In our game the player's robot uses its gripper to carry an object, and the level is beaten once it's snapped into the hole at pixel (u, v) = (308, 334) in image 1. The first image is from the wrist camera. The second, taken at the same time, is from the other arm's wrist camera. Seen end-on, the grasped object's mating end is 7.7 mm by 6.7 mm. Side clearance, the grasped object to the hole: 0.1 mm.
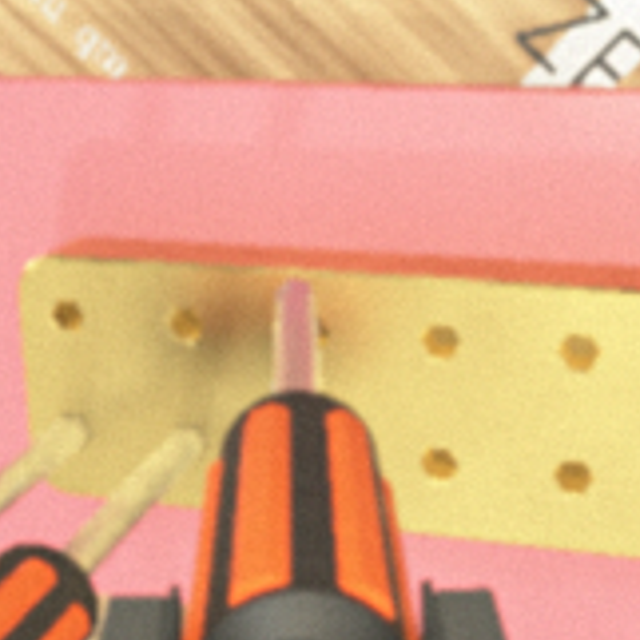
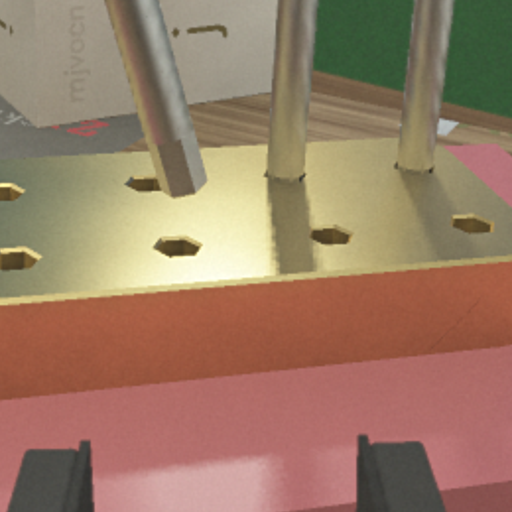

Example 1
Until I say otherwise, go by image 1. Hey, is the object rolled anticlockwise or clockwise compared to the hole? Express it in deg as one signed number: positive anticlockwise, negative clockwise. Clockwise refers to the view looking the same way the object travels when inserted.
-15
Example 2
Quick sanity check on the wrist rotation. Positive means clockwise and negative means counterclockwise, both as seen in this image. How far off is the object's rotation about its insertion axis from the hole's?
15°
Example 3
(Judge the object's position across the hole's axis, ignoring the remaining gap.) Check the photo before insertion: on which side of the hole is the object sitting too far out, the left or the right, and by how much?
The right, 2.2 mm
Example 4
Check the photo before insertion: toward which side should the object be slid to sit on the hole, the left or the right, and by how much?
The left, 2.2 mm
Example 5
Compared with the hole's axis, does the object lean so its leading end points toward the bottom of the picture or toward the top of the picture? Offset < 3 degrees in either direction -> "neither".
neither
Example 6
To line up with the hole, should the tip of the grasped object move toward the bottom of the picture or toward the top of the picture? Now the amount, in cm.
1.38 cm down
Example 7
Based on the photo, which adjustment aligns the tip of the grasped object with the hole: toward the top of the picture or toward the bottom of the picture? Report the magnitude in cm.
1.38 cm down
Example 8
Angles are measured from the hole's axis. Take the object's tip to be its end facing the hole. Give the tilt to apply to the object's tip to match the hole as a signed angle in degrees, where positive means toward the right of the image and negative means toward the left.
+16°
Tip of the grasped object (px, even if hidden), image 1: [295, 295]
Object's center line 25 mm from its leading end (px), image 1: [296, 335]
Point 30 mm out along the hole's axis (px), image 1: [266, 381]
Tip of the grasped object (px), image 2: [185, 188]
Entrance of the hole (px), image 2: [177, 246]
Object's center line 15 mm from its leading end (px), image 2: [161, 103]
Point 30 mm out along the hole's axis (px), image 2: [183, 84]
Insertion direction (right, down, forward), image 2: [-0.05, 0.91, 0.40]
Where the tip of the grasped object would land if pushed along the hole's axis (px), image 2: [181, 284]
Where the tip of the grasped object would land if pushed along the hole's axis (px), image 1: [318, 272]
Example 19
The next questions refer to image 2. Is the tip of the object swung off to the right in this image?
Yes.
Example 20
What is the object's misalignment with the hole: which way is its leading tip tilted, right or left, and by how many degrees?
Right, 16 degrees
